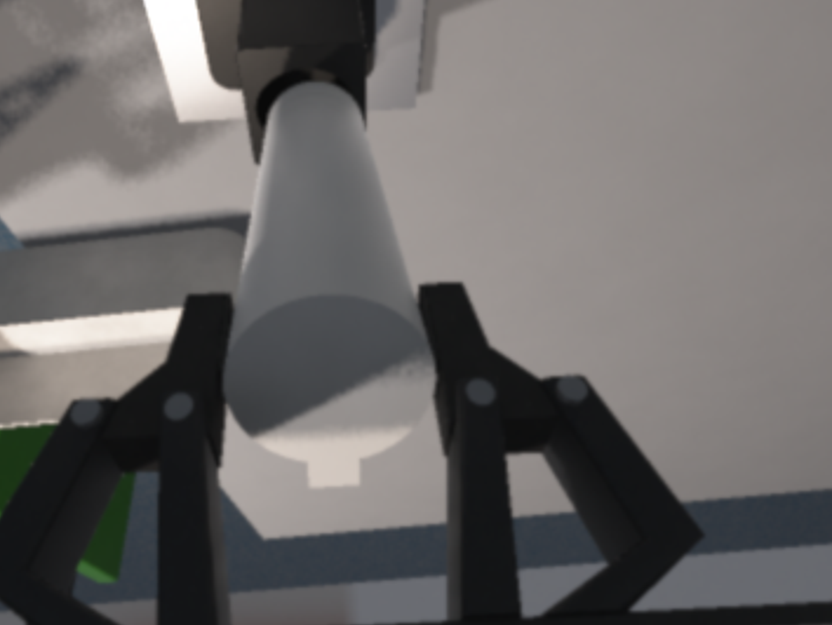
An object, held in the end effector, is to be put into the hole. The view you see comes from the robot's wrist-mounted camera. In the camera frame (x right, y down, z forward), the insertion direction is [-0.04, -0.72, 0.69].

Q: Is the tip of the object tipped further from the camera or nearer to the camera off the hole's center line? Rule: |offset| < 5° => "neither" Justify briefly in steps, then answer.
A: If it were straight, the object would be seen about 41° from end-on
It's seen about 18° from end-on
Its rear end leans 41 - 18 = 23° nearer to the camera, so its tip points further from the camera
Answer: further
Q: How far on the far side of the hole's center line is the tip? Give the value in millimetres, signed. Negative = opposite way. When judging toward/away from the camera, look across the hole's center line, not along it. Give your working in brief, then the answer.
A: Tip at [315, 128], hole at [305, 110]
Gap along the axis ≈ 8.3 mm
Pushed straight in, it lands at [314, 115]
Its miss has a component of 5.0 px further from the camera
Scale that way ≈ 1.98 px/mm
Offset = 5.0 / 1.98 = 2.5 mm
Answer: 2.5
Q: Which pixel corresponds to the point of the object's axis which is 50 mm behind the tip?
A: [318, 178]
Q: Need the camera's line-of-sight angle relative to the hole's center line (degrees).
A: 39°
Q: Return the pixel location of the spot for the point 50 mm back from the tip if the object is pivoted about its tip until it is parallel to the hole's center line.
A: [319, 228]
